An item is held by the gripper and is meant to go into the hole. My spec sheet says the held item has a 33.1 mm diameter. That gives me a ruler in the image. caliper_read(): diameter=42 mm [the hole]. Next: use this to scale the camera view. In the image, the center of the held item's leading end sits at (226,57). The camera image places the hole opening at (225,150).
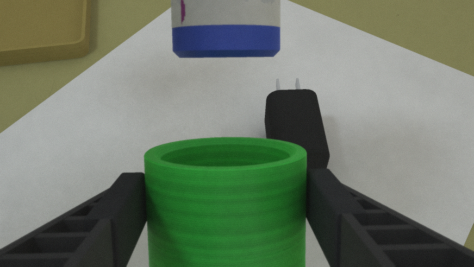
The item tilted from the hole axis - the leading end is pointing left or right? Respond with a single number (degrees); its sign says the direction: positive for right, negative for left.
0
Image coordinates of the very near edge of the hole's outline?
(225,165)
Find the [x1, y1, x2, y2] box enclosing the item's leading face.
[179, 56, 273, 57]
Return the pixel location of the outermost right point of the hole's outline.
(289,149)
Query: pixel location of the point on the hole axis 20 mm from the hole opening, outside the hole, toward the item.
(224,88)
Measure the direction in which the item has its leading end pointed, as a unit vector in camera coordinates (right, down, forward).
[0.01, 0.99, 0.16]
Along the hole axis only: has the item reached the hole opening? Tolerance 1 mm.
No
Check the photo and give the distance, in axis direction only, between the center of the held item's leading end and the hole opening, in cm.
3.0
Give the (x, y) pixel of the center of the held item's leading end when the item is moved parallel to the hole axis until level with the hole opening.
(228,151)
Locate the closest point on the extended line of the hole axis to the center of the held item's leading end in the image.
(223,57)
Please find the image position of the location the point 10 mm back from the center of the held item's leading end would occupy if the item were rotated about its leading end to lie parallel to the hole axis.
(226,24)
